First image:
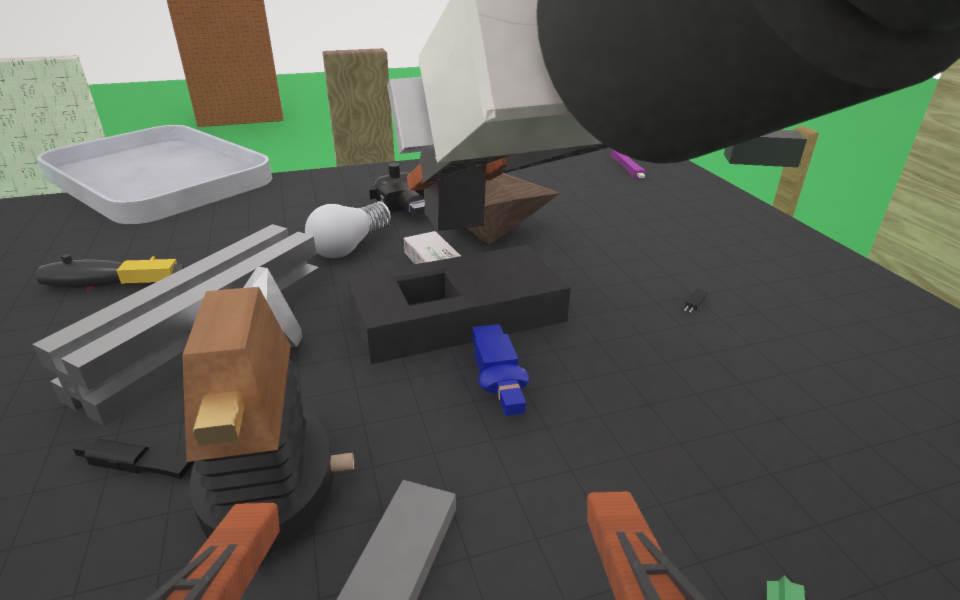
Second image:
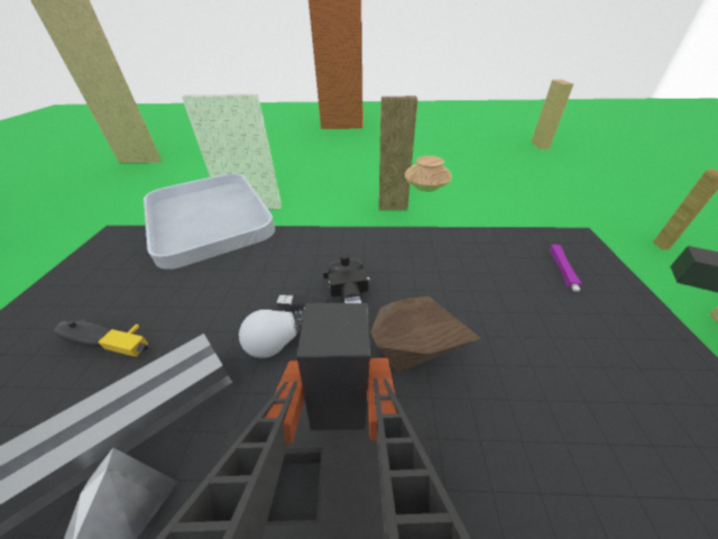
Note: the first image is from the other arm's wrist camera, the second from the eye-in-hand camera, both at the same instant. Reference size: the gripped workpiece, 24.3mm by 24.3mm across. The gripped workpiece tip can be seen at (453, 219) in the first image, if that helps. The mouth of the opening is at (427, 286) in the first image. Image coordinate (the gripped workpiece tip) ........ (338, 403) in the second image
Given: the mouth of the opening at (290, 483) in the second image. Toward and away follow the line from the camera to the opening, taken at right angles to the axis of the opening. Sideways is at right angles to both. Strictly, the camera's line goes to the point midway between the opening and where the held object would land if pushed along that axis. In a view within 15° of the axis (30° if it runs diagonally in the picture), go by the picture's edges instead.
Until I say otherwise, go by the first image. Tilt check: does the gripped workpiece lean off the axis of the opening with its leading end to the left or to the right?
left
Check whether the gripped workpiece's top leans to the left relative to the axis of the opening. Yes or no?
no
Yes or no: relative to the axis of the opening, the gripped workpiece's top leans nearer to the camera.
no
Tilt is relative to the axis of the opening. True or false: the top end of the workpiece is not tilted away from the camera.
False
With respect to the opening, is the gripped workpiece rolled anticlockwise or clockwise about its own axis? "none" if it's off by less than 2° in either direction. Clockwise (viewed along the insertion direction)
none
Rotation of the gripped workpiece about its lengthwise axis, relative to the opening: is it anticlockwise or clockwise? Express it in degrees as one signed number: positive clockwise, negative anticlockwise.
0
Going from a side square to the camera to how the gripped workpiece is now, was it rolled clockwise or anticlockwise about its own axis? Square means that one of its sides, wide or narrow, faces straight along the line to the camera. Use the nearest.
anticlockwise
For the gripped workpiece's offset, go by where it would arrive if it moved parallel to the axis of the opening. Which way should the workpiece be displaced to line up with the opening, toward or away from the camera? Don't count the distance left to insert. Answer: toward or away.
toward
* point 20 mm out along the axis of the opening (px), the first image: (426, 250)
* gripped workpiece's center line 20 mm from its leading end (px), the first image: (454, 182)
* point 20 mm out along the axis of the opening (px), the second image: (282, 469)
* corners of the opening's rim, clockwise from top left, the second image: (268, 452), (320, 451), (316, 518), (255, 521)
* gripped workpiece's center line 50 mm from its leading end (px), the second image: (335, 338)
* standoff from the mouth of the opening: 21.2 mm
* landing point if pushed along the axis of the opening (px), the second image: (341, 422)
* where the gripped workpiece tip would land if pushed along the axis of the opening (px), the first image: (454, 255)
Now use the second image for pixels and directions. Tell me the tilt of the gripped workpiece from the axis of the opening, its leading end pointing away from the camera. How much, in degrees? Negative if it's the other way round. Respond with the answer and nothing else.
0
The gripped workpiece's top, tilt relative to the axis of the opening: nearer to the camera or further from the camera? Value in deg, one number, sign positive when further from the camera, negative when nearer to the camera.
0
